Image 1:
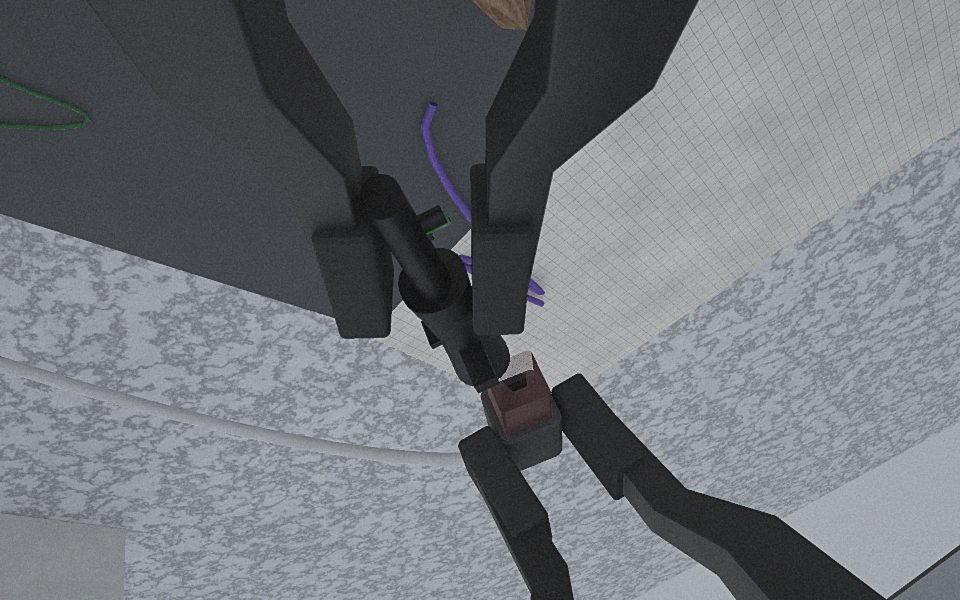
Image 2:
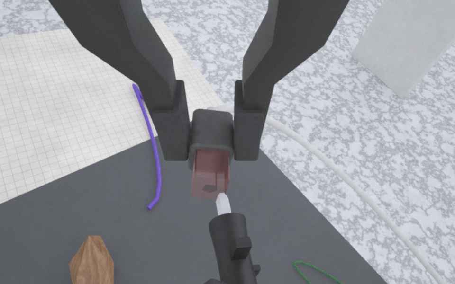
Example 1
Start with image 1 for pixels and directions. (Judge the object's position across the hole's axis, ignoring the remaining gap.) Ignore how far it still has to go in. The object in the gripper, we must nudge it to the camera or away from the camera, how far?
To the camera, 0.9 mm.
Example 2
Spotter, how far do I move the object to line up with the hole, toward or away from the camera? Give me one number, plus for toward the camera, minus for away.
+0.9 mm
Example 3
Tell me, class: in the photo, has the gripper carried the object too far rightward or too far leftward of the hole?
It has carried it too far leftward.
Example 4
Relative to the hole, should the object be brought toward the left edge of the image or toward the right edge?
It should be brought toward the right edge.
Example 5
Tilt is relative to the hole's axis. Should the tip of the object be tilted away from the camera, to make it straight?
No
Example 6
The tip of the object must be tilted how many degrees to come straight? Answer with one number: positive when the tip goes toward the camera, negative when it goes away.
+1.8°
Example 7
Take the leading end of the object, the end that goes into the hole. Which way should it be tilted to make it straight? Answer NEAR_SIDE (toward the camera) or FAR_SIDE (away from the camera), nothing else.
NEAR_SIDE
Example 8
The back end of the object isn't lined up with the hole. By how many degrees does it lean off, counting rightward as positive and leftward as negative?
-9.1°
